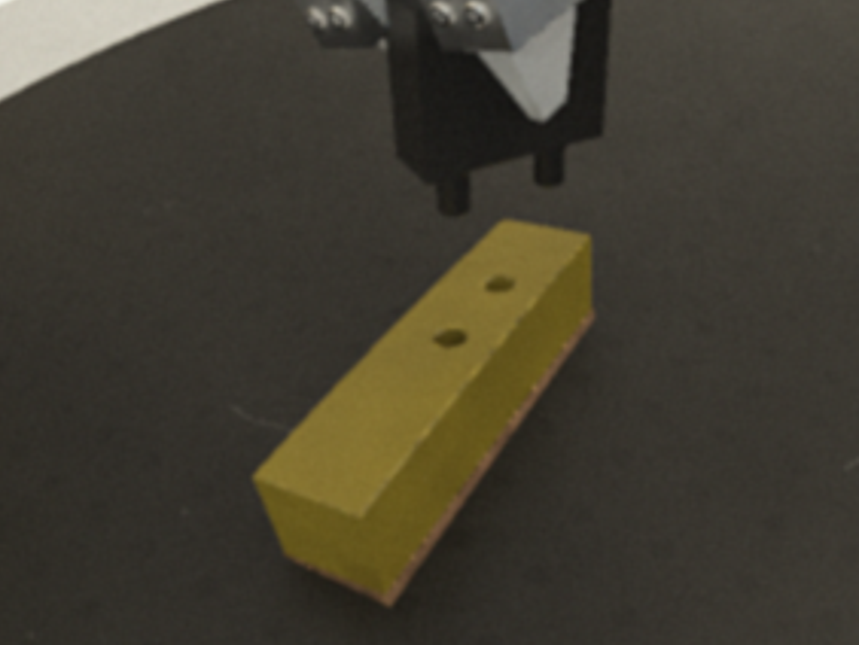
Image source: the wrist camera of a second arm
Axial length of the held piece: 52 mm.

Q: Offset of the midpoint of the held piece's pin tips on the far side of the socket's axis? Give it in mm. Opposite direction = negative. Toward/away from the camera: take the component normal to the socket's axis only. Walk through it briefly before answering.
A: Tip at (502, 195), socket at (475, 308)
Gap along the axis ≈ 29.5 mm
Pushed straight in, it lands at (510, 299)
Its miss has a component of 5.9 px farther from the camera
Scale that way ≈ 2.17 px/mm
Offset = 5.9 / 2.17 = 2.7 mm
Answer: 2.7
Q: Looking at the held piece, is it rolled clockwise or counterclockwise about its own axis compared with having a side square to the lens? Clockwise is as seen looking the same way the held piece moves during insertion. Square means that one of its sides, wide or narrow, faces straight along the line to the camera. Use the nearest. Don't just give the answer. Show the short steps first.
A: Across its tip, its midline runs from (439, 215) to (561, 177)
Square to the camera, that would run from (432, 197) to (572, 194)
So it's rolled about 30° counterclockwise
Answer: counterclockwise
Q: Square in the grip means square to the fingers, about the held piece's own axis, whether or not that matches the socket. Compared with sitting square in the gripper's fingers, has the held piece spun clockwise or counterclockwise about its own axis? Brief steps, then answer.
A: Across its tip, its midline runs from (439, 215) to (561, 177)
Square in the fingers, that would run from (454, 224) to (546, 169)
So it's rolled about 19° clockwise
Answer: clockwise
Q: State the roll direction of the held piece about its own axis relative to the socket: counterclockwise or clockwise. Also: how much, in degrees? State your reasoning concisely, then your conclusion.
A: Across its tip, its midline runs from (439, 215) to (561, 177)
Matched to the socket, that would run from (468, 229) to (533, 165)
So it's rolled about 33° clockwise
Answer: clockwise, 33°
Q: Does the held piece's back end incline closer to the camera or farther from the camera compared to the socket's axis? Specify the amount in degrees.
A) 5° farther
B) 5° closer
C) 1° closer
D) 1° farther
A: B
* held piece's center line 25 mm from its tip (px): (501, 98)
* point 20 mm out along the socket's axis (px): (468, 239)
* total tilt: 5°
